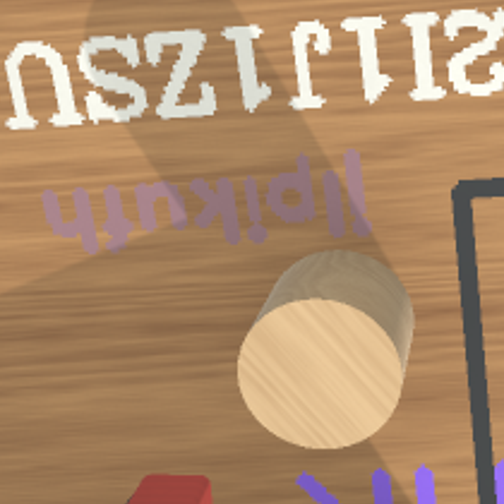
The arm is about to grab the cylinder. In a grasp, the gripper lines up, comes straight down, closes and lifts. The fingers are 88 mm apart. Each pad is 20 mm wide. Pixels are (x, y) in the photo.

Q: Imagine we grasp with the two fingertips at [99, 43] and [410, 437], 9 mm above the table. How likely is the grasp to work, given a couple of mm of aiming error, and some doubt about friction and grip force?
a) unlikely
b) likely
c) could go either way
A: b
